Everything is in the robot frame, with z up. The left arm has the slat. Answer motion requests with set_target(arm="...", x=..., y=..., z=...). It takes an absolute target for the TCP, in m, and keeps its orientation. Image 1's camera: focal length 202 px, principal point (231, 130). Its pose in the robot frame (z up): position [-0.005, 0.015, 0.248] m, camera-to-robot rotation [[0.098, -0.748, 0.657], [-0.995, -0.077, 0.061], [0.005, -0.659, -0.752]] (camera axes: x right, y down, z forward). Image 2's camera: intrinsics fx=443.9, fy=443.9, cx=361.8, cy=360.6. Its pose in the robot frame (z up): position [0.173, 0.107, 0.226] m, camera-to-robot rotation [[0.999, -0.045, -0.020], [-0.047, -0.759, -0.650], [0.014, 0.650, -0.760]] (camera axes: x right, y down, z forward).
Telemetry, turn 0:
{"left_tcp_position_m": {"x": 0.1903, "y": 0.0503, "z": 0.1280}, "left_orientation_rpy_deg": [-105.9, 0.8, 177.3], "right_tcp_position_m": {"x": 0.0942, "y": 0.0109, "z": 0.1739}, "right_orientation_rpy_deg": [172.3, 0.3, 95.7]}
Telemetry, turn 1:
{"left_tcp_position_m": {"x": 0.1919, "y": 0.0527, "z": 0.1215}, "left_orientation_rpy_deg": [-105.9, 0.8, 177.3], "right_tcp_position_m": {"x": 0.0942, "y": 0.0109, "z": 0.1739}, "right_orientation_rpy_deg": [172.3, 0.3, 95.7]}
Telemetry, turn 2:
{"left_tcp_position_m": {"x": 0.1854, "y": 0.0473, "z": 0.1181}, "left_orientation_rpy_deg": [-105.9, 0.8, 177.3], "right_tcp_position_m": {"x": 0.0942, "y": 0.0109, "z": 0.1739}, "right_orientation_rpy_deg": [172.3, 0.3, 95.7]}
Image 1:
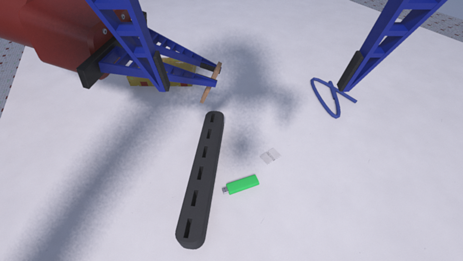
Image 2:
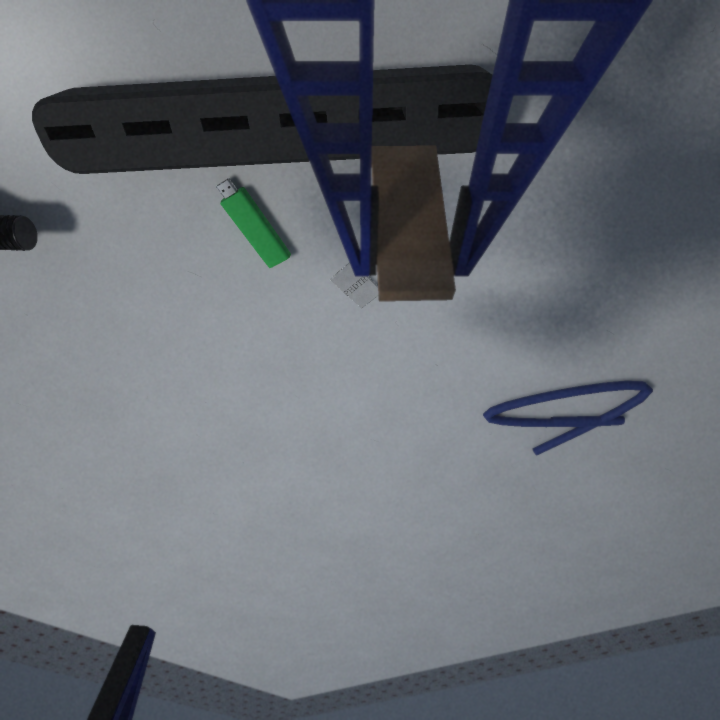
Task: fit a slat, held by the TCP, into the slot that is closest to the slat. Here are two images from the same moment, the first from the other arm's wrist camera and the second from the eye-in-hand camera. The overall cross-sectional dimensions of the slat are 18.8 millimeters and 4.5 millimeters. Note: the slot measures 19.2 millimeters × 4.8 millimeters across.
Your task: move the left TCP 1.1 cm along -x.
set_target(arm="left", x=0.1744, y=0.0473, z=0.1181)
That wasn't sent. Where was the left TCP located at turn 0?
{"x": 0.1903, "y": 0.0503, "z": 0.1280}
